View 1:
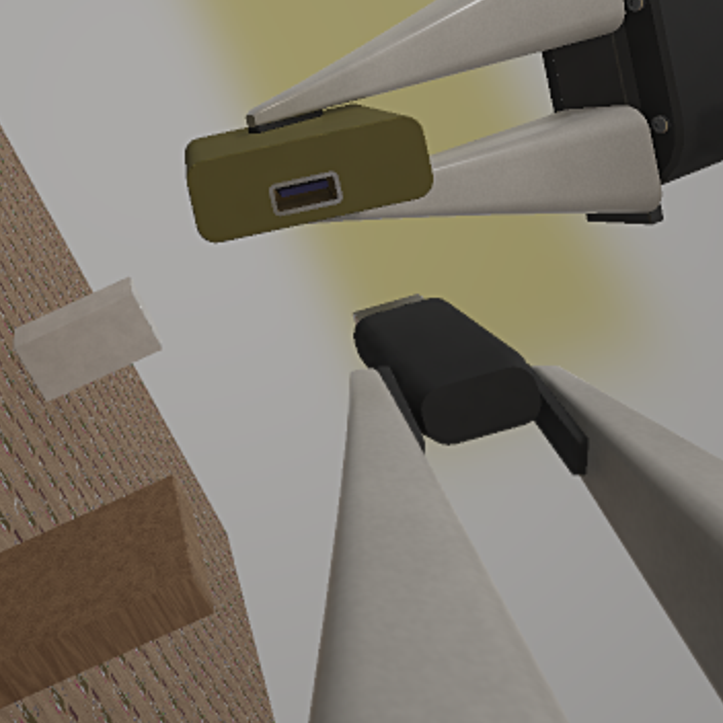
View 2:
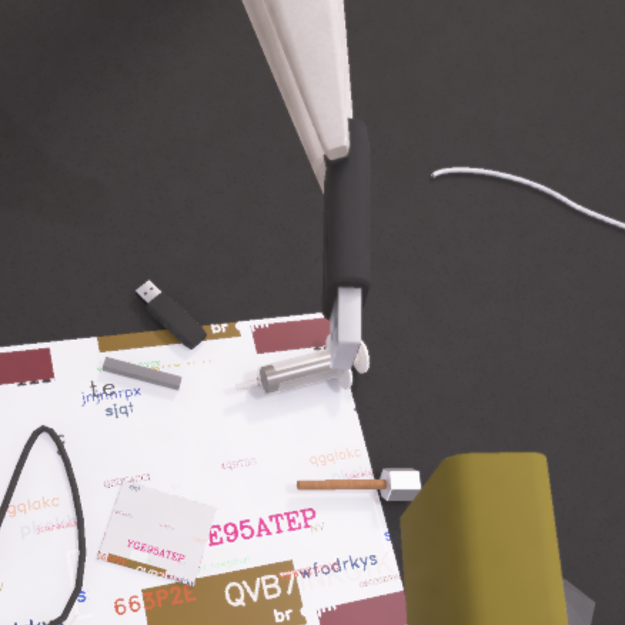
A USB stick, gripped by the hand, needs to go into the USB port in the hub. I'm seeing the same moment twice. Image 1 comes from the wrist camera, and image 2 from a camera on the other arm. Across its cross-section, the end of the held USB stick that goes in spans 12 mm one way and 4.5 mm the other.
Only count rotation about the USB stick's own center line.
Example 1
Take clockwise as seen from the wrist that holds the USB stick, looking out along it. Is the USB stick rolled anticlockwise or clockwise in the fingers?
anticlockwise
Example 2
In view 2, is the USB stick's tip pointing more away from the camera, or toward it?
toward
